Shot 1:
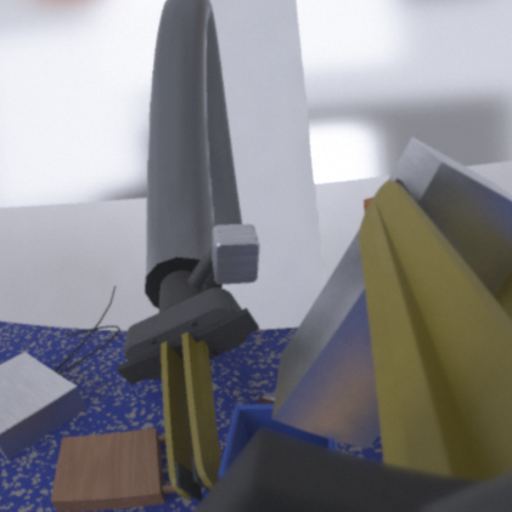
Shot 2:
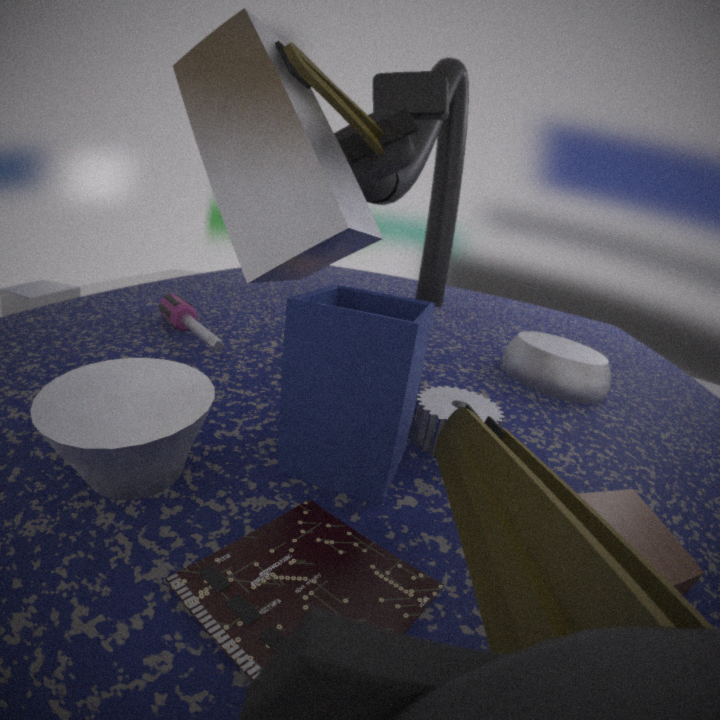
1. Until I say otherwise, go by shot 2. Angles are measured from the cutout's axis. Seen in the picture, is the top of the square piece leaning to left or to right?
left
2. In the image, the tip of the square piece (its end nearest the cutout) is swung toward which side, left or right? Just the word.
right
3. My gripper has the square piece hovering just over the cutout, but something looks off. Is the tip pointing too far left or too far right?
Too far right.
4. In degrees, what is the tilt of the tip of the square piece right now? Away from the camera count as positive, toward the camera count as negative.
-16°
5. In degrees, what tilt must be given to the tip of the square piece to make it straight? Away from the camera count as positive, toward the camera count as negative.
+16°
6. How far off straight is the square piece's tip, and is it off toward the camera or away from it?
16°, toward the camera
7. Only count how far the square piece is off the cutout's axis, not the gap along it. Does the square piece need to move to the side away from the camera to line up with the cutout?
Yes
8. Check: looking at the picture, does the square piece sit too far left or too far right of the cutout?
Too far left
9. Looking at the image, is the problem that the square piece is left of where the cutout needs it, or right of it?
It's left of it.
